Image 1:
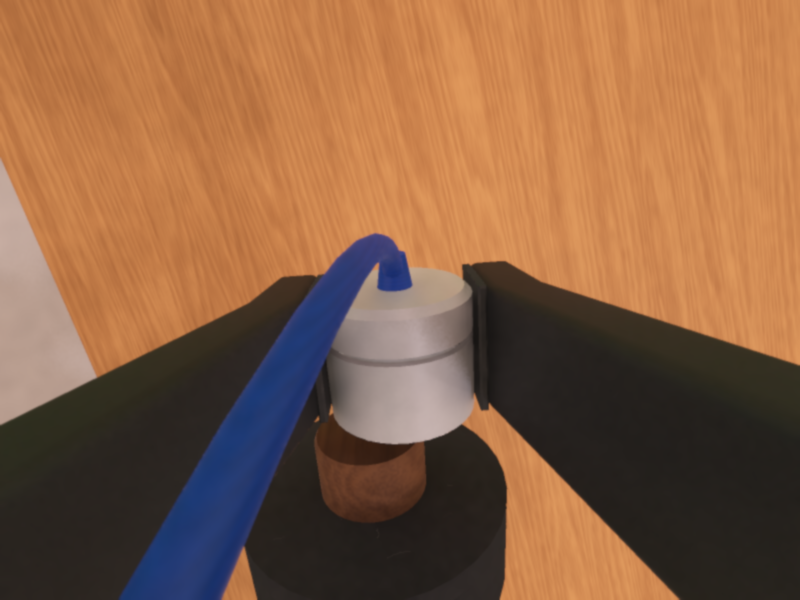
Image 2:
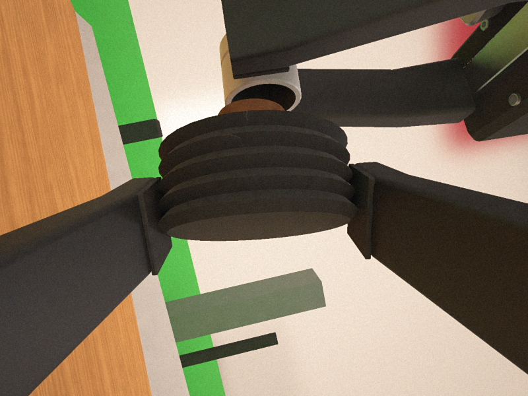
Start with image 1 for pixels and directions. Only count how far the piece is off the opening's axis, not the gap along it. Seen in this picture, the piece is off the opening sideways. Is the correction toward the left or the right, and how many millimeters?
Toward the right, 8 mm
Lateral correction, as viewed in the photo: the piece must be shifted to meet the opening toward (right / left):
Right
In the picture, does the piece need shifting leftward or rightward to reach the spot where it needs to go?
It needs shifting rightward.
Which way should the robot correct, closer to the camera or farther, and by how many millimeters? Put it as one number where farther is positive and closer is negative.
-5 mm
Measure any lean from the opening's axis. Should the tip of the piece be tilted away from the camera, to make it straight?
Yes
